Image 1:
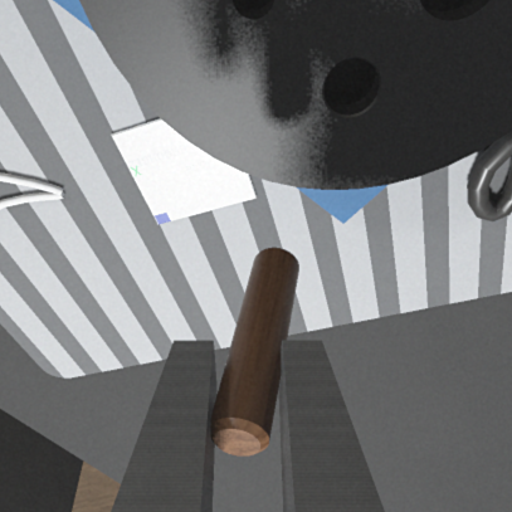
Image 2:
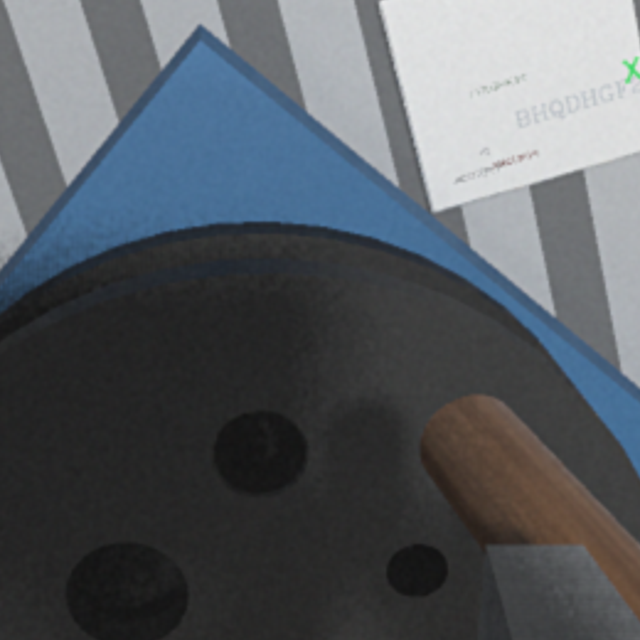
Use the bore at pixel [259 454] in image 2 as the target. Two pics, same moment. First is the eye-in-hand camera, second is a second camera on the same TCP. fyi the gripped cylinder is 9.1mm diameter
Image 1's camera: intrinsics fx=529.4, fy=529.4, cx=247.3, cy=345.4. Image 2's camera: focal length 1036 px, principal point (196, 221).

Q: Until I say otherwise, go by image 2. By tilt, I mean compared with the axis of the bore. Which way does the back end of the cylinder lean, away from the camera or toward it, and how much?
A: Away from the camera, 4 degrees.
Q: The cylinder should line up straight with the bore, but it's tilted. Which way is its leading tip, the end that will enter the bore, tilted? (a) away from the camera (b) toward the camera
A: b
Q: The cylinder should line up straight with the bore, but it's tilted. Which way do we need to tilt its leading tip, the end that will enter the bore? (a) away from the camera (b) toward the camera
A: a
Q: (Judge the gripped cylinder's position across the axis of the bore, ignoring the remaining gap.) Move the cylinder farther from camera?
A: Yes
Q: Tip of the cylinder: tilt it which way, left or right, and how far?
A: 9° to the right
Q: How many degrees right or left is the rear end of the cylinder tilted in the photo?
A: 9° right.
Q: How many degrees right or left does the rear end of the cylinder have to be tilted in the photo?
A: 9° left.
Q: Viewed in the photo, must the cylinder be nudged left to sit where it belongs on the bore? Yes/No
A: Yes
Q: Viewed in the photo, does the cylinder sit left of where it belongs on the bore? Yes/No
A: No
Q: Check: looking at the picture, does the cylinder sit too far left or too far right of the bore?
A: Too far right
